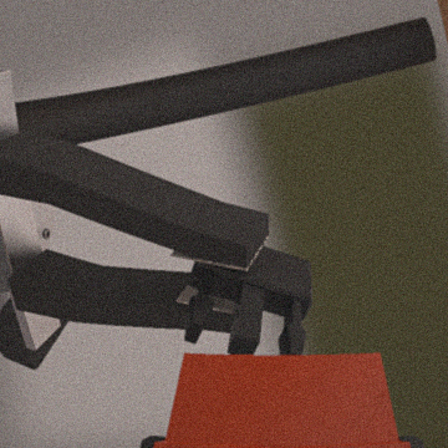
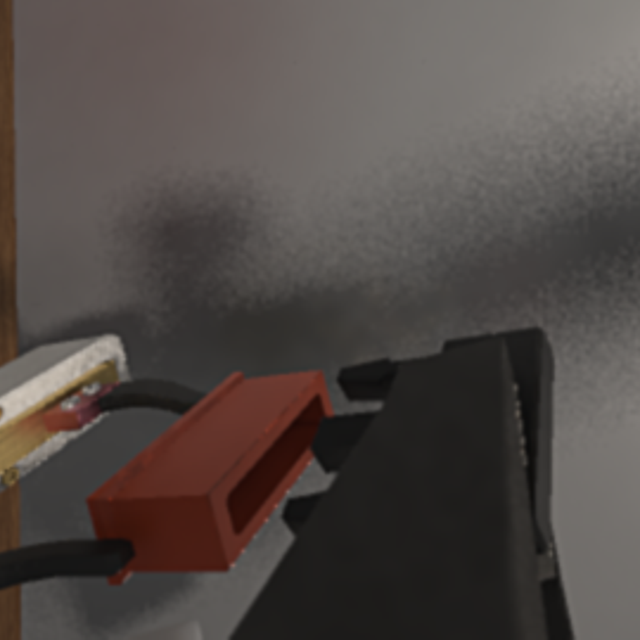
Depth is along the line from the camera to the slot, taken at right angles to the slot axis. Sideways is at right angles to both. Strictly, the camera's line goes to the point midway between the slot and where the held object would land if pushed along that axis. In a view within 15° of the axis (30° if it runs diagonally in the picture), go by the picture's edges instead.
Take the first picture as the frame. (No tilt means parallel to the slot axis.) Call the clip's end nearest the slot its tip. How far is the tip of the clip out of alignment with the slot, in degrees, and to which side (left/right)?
2 degrees, left

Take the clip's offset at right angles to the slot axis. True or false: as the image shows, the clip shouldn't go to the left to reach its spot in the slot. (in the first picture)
True

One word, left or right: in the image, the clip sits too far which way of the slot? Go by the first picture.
left

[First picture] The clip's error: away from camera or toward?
Away from the camera.

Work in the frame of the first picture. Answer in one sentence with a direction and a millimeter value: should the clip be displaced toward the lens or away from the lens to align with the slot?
It should be displaced 10 mm toward the lens.
